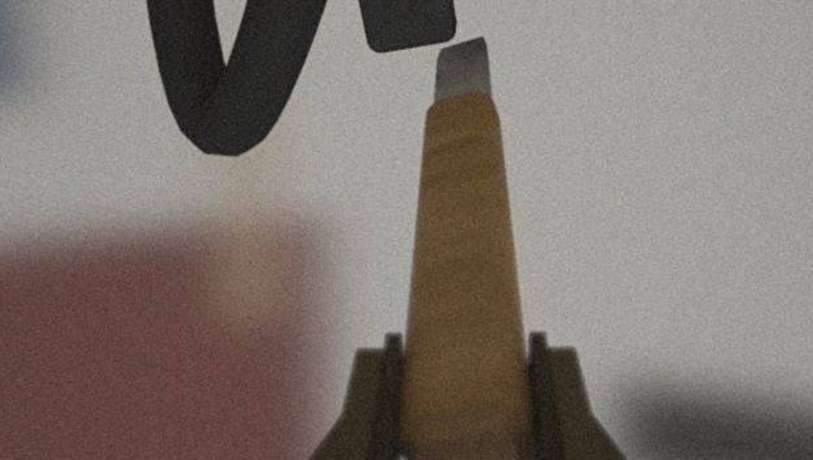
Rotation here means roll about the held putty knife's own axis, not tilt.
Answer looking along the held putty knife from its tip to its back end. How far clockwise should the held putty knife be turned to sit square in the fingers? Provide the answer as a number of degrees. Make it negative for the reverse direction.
-16.9
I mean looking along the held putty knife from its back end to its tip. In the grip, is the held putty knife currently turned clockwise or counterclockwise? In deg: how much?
16.9 degrees counterclockwise
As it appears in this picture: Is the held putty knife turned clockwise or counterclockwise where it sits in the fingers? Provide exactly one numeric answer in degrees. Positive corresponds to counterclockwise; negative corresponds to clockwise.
16.9
